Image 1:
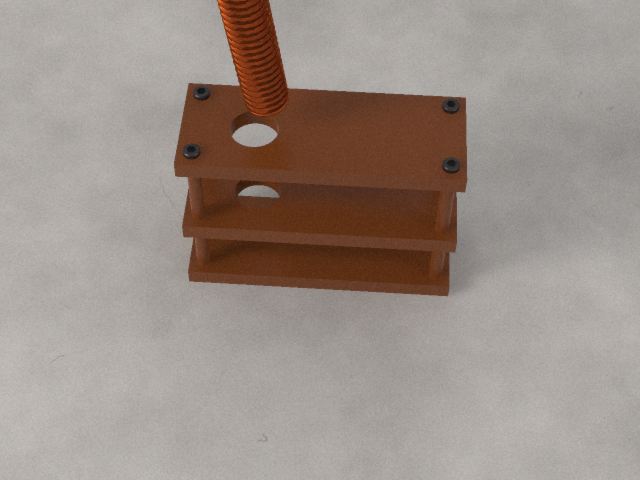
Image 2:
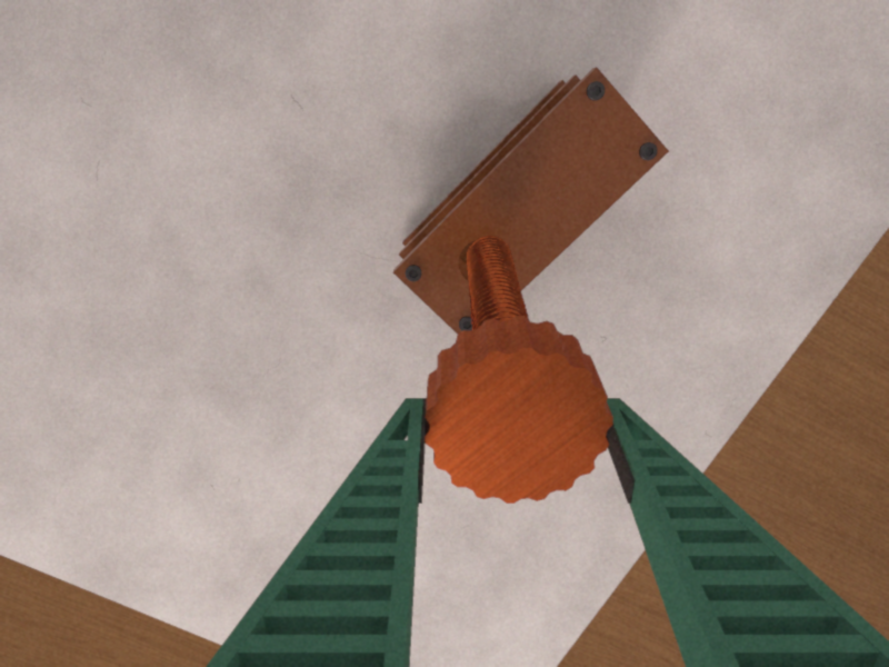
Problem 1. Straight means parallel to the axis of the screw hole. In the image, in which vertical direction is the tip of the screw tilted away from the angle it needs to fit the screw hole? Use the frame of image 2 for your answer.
Up
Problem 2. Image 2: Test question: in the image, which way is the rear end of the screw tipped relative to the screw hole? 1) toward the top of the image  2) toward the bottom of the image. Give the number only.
2
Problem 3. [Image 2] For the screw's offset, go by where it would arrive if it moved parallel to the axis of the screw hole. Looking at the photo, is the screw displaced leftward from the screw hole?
No
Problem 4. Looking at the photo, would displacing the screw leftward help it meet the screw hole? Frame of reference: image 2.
Yes
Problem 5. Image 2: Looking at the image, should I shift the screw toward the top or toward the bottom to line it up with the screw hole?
Shift it toward the bottom of the image.
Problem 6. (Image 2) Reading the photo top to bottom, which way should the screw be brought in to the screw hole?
Toward the bottom
